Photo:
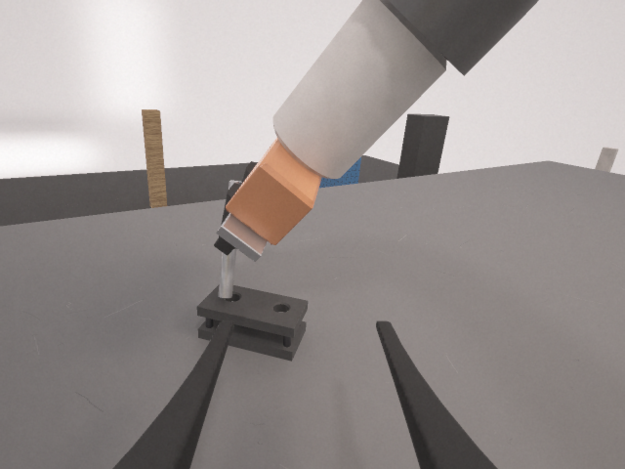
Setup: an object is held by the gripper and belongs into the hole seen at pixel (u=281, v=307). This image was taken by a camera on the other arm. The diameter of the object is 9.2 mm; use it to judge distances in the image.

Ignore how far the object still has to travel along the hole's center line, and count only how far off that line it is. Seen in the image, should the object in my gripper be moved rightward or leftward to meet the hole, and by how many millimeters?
Rightward, 37 mm
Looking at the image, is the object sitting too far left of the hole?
Yes
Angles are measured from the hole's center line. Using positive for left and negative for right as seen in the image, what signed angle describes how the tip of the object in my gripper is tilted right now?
4°
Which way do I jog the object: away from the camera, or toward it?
toward
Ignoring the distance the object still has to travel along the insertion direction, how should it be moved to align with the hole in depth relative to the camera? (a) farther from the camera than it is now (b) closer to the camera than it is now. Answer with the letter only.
b
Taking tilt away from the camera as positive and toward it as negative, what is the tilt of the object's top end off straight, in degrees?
+20°
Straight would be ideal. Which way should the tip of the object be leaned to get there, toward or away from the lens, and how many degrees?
Away from the lens, 20°
